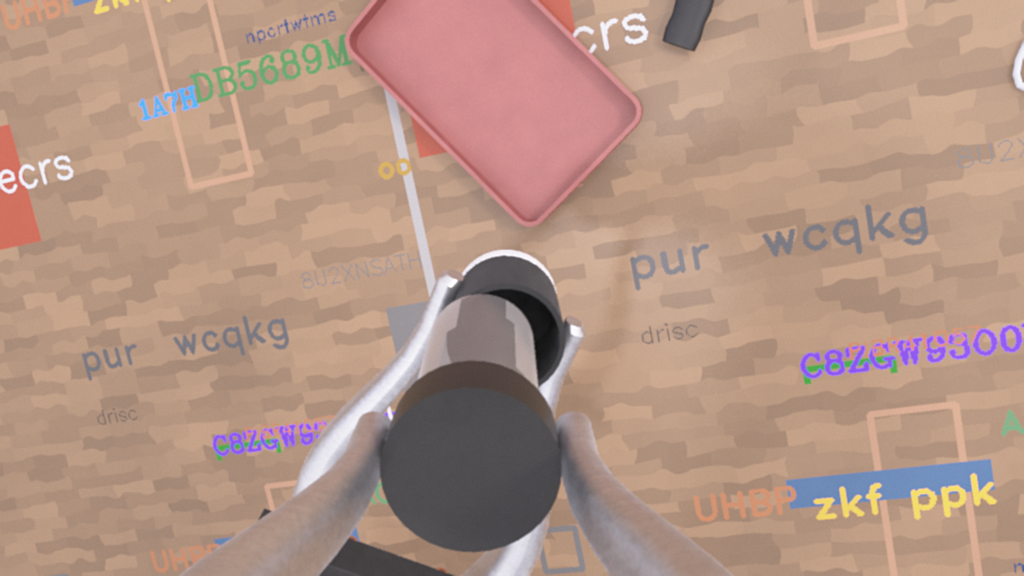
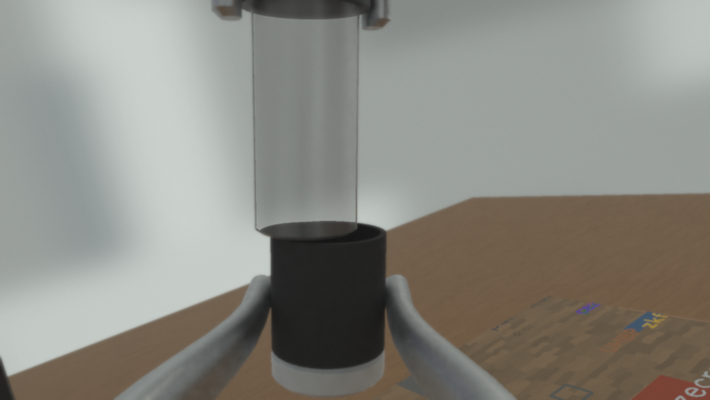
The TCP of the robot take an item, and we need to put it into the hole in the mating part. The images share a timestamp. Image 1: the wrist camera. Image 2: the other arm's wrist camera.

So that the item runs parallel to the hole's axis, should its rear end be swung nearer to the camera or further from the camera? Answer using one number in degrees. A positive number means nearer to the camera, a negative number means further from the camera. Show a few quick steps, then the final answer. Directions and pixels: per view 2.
Tip at (306,230)
50 mm back along its center line: (305,41)
If it were straight, that would be at (305,41)
The difference has a component of 0.0 px nearer to the camera
At about 0.5 px/mm, that's 0.0 / 0.5 = 0.0 mm
Its rear end leans asin(0.0 / 50) = 0° that way
Final answer: 0
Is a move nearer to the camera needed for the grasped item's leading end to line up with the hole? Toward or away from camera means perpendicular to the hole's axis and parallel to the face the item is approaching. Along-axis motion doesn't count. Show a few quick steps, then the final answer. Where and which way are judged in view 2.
View 2: tip at (306,230), hole at (328,231)
View 1: tip at (481,343), hole at (505,341)
Let g be the gap along the axis, d the offset away from view 2's camera, and s the offset to the right in view 2
s ≈ -6.1 mm
In view 2 it looks 0.3 mm out along the axis: 0.98 g + 0.2 d = 0.3
In view 1 it looks 0.5 mm out along the axis: 0.33 g - 0.89 d + 0.31 s = 0.5
Solving: g = 0.8 mm, d = -2.4 mm
Final answer: no
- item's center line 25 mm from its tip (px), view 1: (478,377)
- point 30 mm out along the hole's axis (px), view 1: (506,382)
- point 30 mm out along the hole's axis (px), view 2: (328,122)
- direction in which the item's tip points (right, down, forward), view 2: [-0.01, 0.99, 0.15]
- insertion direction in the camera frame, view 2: [-0.01, 0.99, 0.15]
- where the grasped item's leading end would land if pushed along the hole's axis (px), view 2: (306,233)
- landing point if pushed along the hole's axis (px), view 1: (481,342)
